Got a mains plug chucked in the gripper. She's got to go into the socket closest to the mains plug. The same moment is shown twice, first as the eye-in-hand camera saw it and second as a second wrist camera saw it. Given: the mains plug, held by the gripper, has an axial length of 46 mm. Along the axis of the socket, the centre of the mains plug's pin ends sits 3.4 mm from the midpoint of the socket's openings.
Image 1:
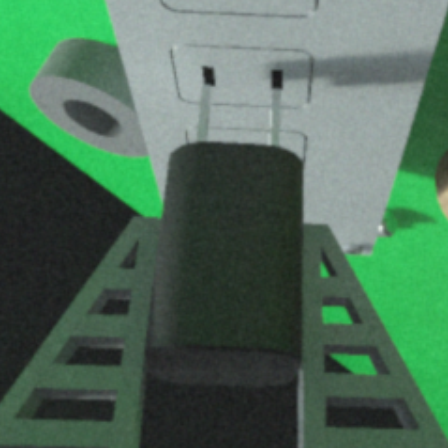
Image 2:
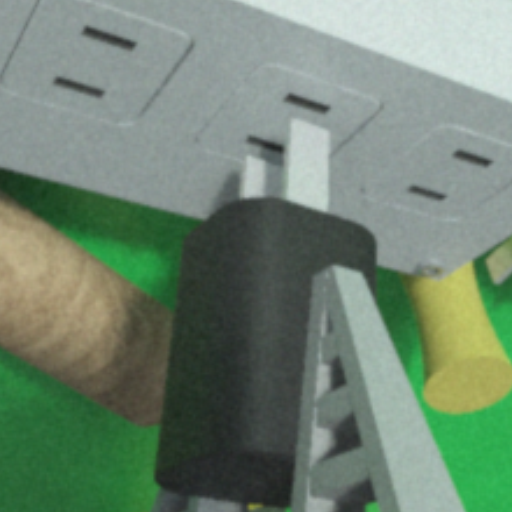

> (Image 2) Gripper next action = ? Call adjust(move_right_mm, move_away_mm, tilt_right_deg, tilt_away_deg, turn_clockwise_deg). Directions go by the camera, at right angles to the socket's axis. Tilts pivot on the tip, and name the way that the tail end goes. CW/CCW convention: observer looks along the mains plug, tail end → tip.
adjust(0.1, 0.1, 1, -1, -4)

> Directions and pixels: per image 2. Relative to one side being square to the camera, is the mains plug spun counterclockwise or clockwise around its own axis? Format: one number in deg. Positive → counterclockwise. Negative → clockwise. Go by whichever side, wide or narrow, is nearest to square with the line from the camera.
-29

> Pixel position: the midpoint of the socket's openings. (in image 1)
[242, 78]

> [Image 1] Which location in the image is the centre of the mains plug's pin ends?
[241, 94]

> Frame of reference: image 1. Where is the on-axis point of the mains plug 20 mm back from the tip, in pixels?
[234, 197]

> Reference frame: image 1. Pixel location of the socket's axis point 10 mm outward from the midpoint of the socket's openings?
[238, 126]

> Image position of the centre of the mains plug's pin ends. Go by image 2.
[285, 143]

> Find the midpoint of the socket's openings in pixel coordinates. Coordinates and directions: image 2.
[286, 125]

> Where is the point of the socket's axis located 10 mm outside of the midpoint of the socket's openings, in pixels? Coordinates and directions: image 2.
[283, 183]

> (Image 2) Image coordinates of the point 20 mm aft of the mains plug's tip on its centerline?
[277, 271]

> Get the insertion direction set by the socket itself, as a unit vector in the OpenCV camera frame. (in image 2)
[0.00, -0.78, 0.62]

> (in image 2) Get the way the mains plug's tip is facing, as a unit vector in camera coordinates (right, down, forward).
[0.01, -0.79, 0.61]

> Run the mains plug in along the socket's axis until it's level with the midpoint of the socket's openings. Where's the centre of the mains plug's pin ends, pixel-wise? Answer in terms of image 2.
[285, 124]

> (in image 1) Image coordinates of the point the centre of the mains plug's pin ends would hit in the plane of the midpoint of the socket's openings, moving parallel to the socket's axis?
[242, 78]
